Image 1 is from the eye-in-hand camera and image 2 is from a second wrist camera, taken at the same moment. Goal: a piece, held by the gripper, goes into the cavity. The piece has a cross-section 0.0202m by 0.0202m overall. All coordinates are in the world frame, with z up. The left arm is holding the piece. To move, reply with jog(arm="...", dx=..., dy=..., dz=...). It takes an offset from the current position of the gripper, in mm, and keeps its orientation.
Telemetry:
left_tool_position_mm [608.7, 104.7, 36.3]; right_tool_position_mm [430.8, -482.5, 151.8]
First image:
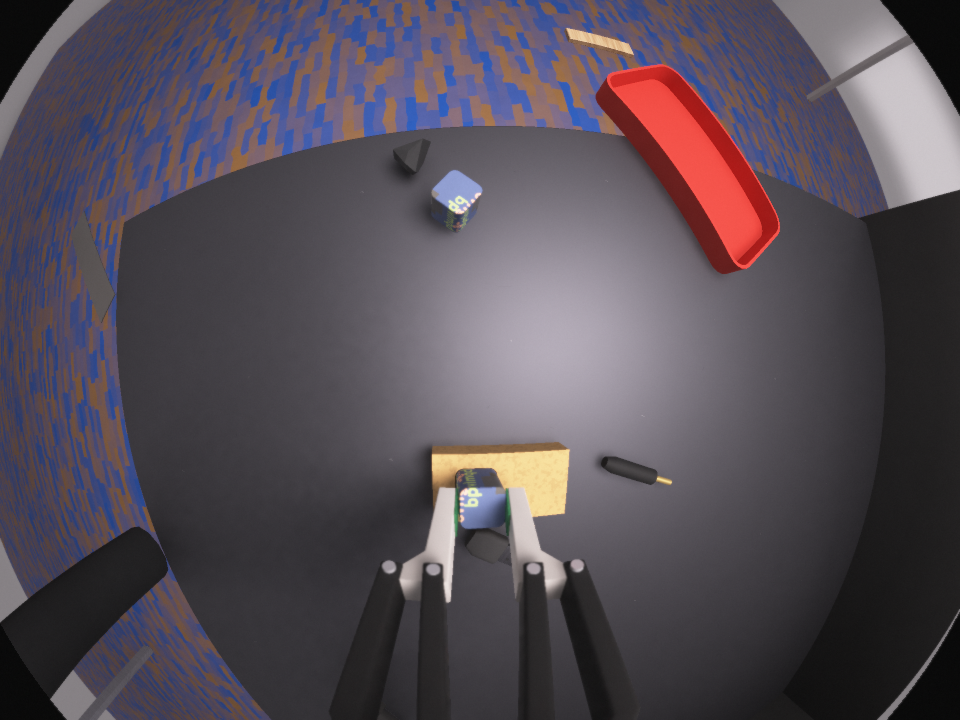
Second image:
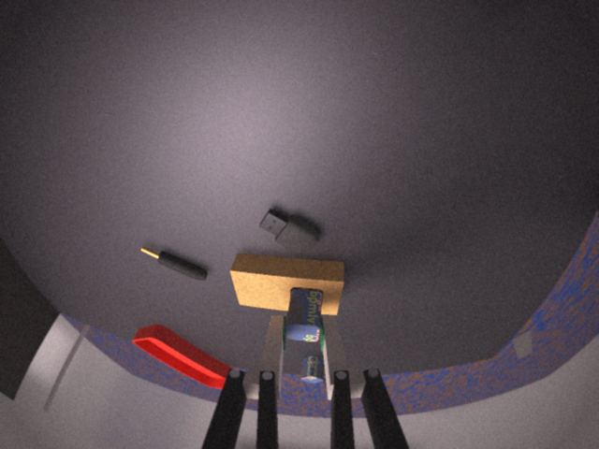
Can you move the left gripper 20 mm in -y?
jog(arm="left", dx=0.0, dy=-20.0, dz=0.0)
